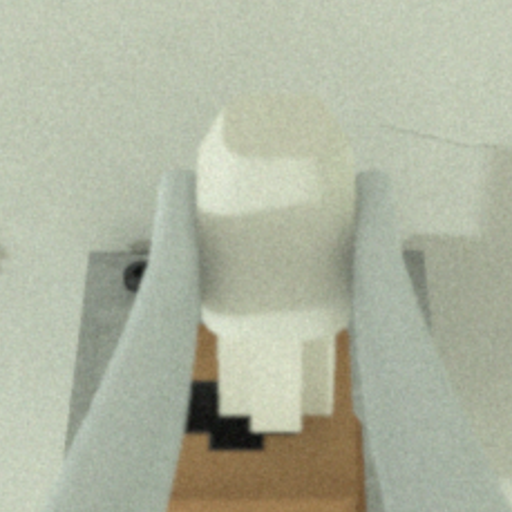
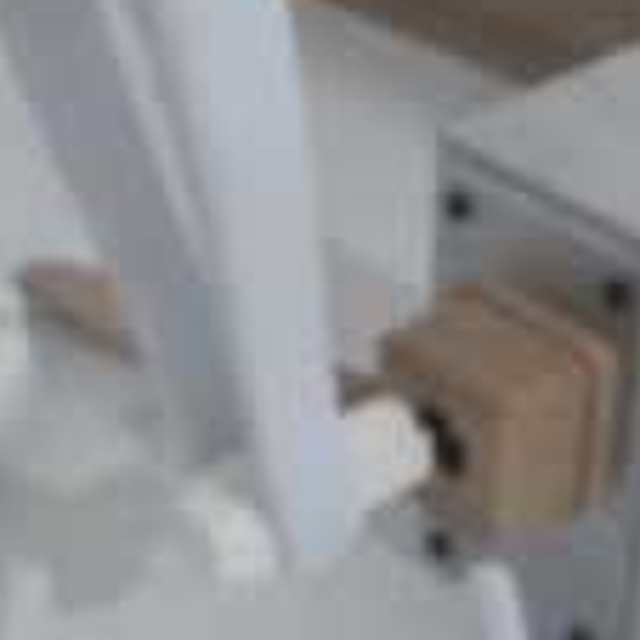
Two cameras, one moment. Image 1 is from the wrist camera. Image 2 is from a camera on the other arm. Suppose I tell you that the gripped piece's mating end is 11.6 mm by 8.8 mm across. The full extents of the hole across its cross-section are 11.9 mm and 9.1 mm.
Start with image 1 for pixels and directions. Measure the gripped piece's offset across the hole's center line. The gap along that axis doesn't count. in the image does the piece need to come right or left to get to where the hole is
left
